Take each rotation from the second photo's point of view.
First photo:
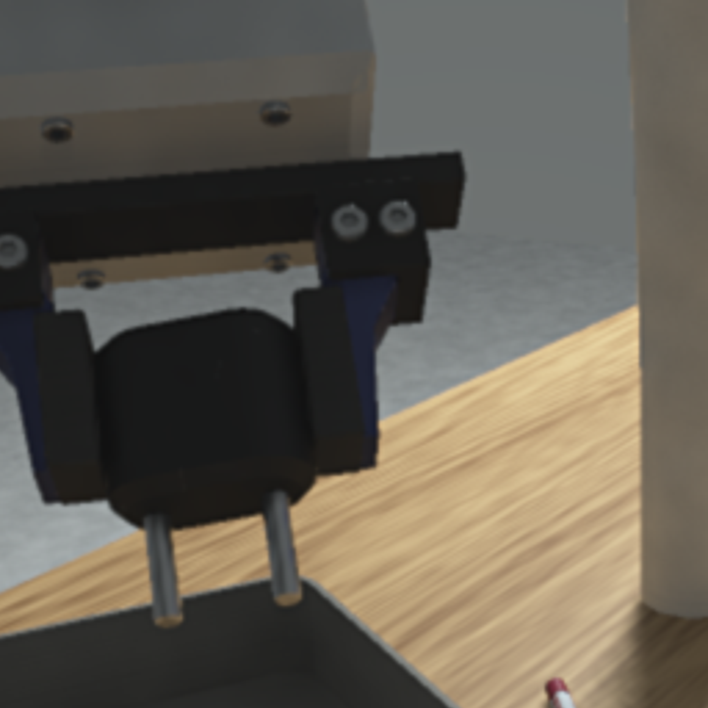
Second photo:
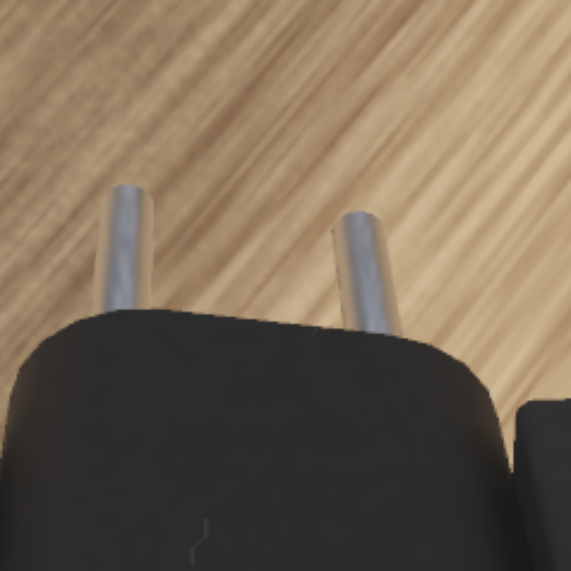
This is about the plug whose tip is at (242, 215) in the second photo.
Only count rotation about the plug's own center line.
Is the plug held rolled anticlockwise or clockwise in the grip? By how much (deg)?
11° clockwise
